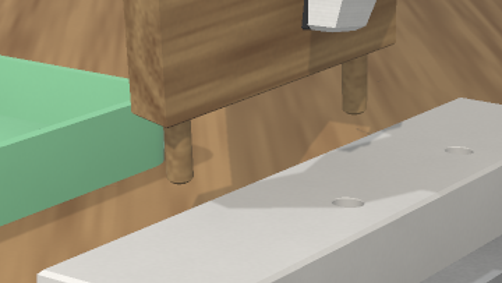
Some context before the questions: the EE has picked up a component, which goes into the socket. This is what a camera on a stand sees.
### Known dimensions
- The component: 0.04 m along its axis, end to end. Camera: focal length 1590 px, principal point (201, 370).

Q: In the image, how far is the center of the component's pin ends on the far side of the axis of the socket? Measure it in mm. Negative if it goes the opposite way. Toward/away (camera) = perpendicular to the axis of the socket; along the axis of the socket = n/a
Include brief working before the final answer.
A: Leading end at (270, 144), socket at (406, 175)
Gap along the axis ≈ 5.5 mm
Pushed straight in, it lands at (269, 176)
Its miss has a component of 7.5 px toward the camera
Scale that way ≈ 1.66 px/mm
Offset = 7.5 / 1.66 = 4.5 mm
=> -4.5
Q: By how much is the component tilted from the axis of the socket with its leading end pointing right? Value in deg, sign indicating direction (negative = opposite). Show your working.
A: Leading end at (270, 144)
20 mm back along its center line: (267, 30)
If it were straight, that would be at (275, 25)
The difference has a component of 6.9 px left
At about 6.12 px/mm, that's 6.9 / 6.12 = 1.1 mm
Its top leans asin(1.1 / 20) = 3° that way, so its leading end points right
=> 3
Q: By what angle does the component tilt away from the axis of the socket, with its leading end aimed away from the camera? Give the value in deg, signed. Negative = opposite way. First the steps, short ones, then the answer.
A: If it were straight, the component would be seen about 75° from end-on
It's seen about 67° from end-on
Its top leans 75 - 67 = 8° toward the camera, so its leading end points away from the camera
=> 8
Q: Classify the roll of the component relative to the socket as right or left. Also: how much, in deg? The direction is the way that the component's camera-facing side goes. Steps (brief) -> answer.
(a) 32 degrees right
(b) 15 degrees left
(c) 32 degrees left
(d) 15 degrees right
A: Across its leading end, its midline runs from (170, 184) to (363, 108)
Matched to the socket, that would run from (195, 193) to (337, 100)
So it's rolled about 15° left
=> b
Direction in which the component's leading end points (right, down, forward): [0.05, 0.85, 0.52]
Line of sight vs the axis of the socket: 74 degrees
